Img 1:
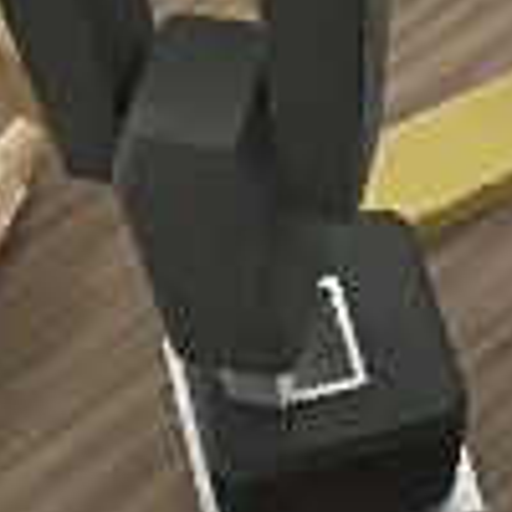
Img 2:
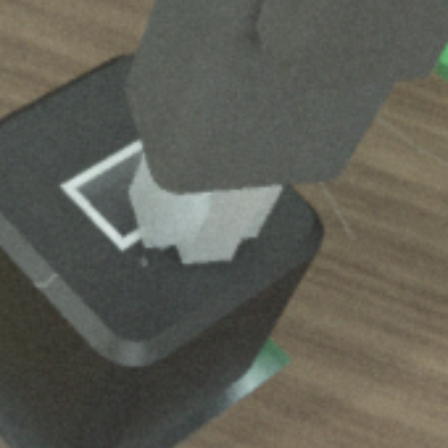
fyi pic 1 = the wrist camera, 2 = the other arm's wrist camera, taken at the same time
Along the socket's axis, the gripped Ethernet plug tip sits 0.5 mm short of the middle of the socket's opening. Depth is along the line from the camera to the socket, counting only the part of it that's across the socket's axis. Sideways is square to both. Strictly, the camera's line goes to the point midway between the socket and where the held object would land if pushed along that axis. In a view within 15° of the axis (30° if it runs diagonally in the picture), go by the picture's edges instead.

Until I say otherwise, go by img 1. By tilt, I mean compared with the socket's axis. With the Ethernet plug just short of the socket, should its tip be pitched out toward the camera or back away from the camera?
Back away from the camera
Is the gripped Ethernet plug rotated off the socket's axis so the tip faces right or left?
Right
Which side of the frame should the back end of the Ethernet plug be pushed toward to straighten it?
Right
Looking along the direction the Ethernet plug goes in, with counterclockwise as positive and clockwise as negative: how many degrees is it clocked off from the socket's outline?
-28°
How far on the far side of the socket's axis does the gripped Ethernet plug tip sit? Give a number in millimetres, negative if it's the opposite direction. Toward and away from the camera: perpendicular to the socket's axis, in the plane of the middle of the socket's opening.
-2.2
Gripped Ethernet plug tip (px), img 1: (268, 358)
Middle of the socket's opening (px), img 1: (312, 338)
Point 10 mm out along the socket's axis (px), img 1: (309, 299)
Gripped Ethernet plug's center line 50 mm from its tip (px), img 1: (204, 100)
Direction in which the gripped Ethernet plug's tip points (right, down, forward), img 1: [0.06, 0.48, 0.88]
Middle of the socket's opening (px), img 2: (142, 186)
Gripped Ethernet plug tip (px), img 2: (191, 215)
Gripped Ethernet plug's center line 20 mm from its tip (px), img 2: (247, 95)
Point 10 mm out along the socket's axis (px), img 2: (166, 124)
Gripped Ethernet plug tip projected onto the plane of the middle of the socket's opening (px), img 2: (190, 218)
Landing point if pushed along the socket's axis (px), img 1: (268, 360)
